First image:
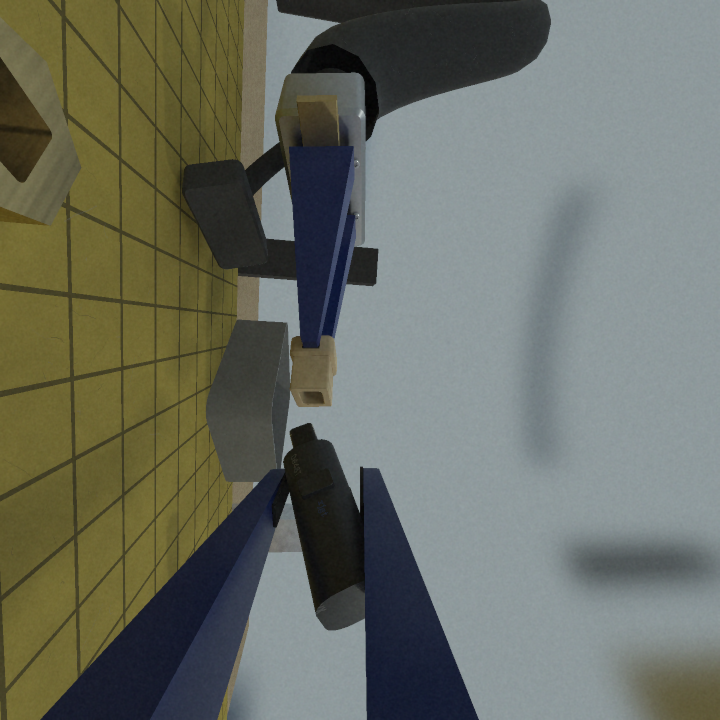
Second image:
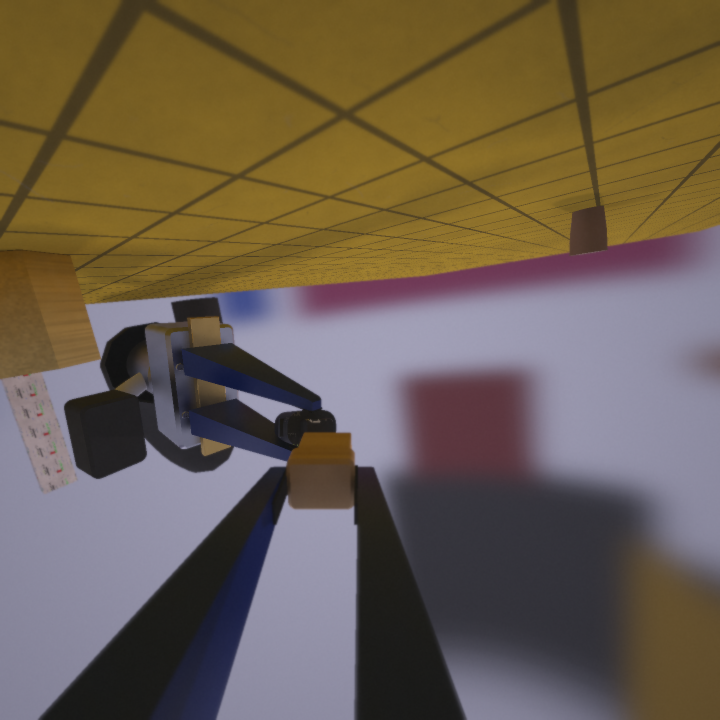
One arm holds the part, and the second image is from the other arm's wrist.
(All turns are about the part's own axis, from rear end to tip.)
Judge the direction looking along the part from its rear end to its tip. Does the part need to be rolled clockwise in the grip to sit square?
Yes
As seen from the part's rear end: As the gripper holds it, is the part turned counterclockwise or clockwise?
Counterclockwise
